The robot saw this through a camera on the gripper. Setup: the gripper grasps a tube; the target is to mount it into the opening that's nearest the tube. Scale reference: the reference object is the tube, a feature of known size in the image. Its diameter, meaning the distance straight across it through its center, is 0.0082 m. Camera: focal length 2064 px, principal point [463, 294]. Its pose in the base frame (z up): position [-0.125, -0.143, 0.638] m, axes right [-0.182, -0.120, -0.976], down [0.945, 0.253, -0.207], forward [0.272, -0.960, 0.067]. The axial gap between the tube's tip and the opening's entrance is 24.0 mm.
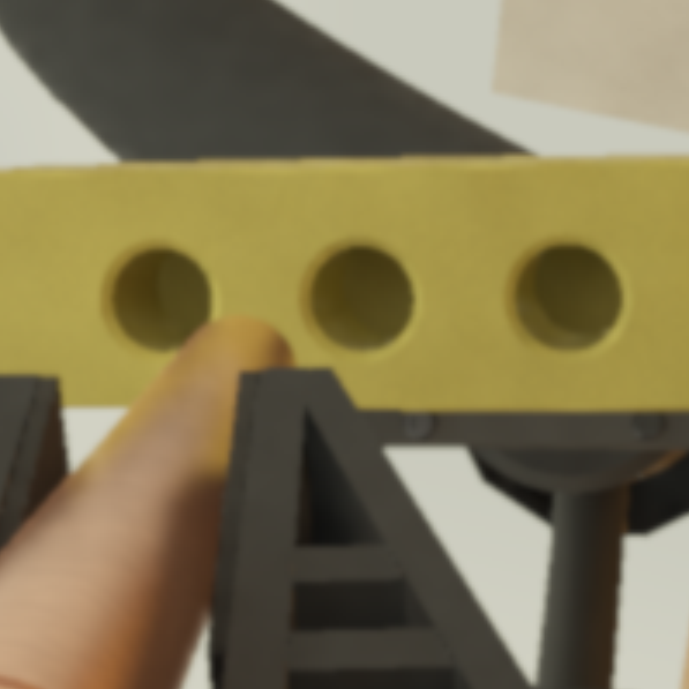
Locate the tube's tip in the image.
[238, 374]
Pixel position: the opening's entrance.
[360, 299]
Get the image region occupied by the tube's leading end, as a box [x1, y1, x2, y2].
[179, 315, 297, 432]
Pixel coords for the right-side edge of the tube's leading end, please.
[297, 373]
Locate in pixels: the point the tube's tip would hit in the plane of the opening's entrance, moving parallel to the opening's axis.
[318, 335]
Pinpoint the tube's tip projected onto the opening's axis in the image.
[286, 333]
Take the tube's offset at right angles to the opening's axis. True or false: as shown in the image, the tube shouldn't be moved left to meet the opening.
True
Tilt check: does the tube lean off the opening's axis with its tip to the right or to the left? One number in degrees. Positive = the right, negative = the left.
-11
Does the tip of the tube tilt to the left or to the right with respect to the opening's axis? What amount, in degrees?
left, 11°
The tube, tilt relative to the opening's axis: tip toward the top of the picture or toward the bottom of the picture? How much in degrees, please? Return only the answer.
0°
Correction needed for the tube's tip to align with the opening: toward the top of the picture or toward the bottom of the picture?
up
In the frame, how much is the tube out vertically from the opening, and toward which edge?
2.9 mm, toward the bottom edge
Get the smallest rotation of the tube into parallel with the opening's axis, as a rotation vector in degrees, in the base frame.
[10, 2, -2]
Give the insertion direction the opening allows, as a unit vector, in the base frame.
[0.15, -0.99, -0.07]
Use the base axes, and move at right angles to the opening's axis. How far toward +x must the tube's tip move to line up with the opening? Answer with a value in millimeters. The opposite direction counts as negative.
-3.5
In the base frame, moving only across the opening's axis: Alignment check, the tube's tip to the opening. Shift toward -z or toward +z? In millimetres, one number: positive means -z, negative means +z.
2.8
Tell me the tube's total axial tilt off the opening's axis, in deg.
11°
